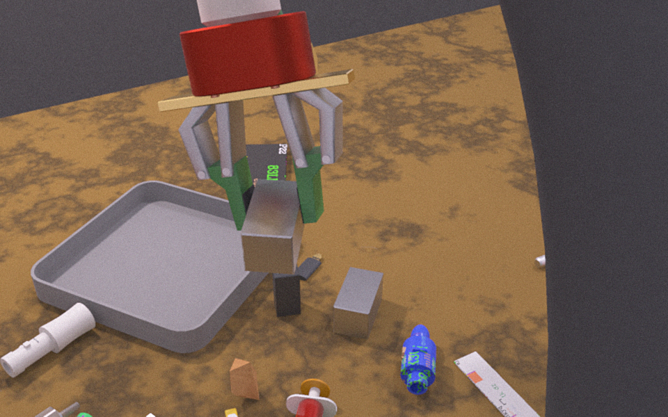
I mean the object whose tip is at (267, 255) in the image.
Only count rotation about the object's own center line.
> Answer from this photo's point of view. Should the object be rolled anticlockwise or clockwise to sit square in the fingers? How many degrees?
anticlockwise, 12.7°
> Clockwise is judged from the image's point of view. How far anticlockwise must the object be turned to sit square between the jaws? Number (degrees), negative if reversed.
12.7
